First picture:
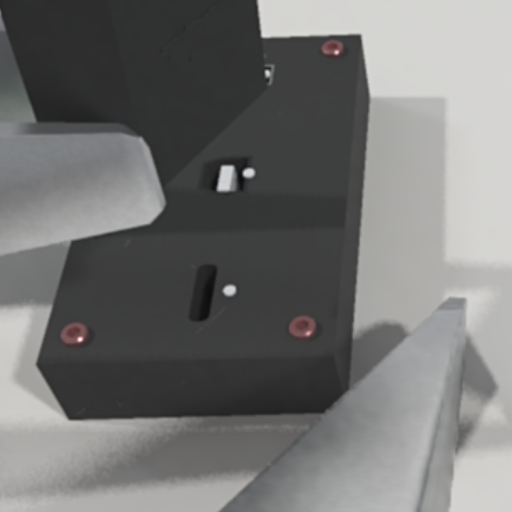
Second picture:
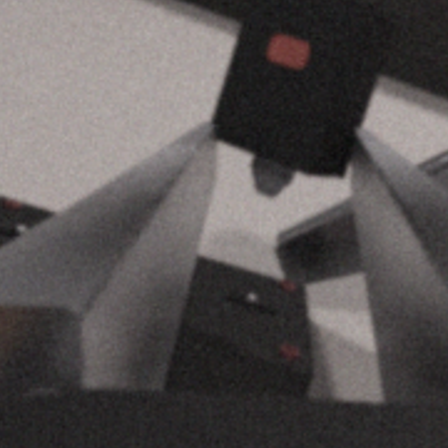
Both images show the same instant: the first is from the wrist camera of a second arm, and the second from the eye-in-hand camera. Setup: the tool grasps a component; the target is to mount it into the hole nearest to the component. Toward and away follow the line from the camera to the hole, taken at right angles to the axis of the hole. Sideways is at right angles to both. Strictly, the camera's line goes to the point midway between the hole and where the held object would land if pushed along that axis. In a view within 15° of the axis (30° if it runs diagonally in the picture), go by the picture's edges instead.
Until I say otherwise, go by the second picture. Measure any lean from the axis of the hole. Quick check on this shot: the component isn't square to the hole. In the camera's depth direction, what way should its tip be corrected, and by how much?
Away from the camera, 5.6°
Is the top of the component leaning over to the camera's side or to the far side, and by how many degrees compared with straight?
To the far side, 5.6 degrees.
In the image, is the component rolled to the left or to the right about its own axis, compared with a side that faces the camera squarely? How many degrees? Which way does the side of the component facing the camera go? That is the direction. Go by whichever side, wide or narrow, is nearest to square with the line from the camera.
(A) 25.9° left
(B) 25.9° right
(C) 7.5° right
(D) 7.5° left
A
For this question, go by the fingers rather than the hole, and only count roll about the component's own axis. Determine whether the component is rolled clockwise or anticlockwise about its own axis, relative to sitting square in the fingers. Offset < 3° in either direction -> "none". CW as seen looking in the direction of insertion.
Clockwise
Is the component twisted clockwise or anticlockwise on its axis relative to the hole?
Clockwise
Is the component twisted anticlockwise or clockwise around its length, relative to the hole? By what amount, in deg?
Clockwise, 29.5°
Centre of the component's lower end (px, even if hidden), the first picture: (168, 159)
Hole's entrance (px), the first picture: (203, 292)
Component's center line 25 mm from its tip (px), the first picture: (139, 26)
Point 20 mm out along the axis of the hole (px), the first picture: (173, 210)
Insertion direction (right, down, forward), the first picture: [0.04, 0.61, 0.79]
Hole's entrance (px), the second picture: (251, 305)
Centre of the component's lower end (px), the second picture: (264, 196)
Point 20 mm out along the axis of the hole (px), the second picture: (276, 227)
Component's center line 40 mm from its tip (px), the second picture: (319, 26)
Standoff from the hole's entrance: 26 mm
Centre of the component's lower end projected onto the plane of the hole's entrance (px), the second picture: (230, 299)
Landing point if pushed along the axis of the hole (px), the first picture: (207, 270)
